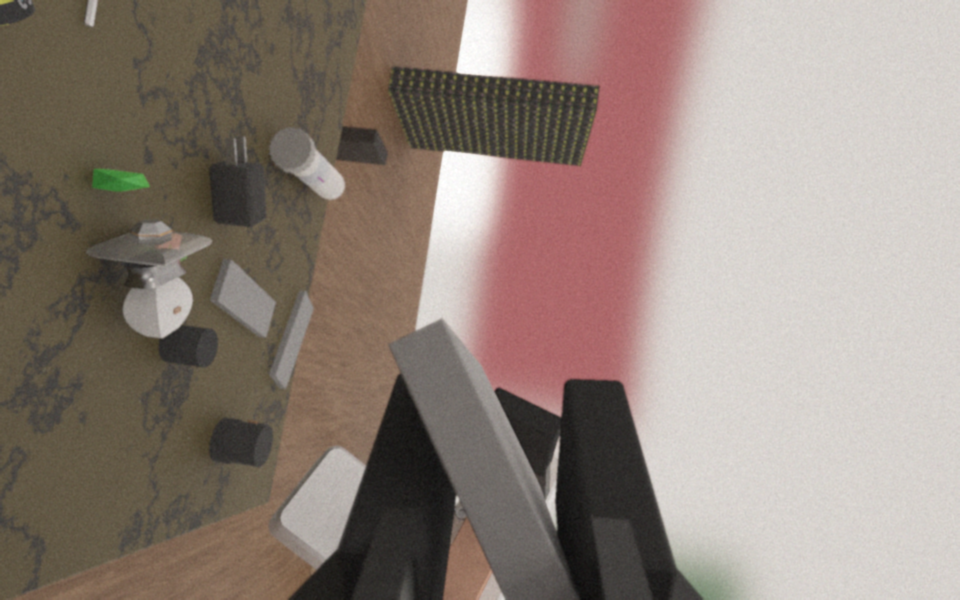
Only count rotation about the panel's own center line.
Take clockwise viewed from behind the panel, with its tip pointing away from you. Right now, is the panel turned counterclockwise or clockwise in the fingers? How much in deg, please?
counterclockwise, 28°
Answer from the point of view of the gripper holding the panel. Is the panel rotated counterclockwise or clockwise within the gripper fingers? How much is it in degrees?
counterclockwise, 28°
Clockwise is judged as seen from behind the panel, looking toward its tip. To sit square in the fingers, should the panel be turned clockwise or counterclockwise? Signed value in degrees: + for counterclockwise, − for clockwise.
-28
